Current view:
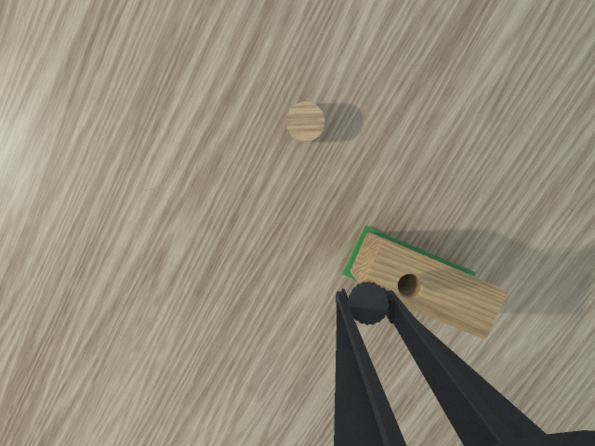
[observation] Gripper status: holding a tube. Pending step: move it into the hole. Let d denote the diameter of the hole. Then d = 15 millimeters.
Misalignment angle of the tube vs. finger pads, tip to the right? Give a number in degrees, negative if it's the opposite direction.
12

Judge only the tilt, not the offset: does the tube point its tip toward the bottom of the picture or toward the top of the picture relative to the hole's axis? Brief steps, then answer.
Tip at x=368, y=291
50 mm back along its center line: x=368, y=300
If it were straight, that would be at x=392, y=320
The difference has a component of 18.7 px toward the top of the picture
At about 2.24 px/mm, that's 18.7 / 2.24 = 8.3 mm
Its rear end leans asin(8.3 / 50) = 10° that way, so its tip points toward the bottom of the picture
Answer: down

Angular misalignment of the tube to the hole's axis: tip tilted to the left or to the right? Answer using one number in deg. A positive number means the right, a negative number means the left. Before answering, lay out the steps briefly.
Tip at x=368, y=291
50 mm back along its center line: x=368, y=300
If it were straight, that would be at x=392, y=320
The difference has a component of 23.9 px to the left
At about 2.28 px/mm, that's 23.9 / 2.28 = 10.5 mm
Its rear end leans asin(10.5 / 50) = 12° that way, so its tip points to the right
Answer: 12

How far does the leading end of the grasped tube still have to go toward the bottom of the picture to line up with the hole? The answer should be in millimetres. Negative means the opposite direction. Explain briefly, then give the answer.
Tip at x=368, y=291, hole at x=409, y=285
Gap along the axis ≈ 23.1 mm
Pushed straight in, it lands at x=360, y=281
Its miss has a component of 4.4 px toward the top of the picture
Scale that way ≈ 1.55 px/mm
Offset = 4.4 / 1.55 = 2.8 mm
Answer: 2.8
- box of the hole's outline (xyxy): [398, 274, 421, 297]
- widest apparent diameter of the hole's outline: 24 px
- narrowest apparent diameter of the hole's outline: 23 px
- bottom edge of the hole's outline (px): x=409, y=297
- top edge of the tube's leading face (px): x=368, y=280
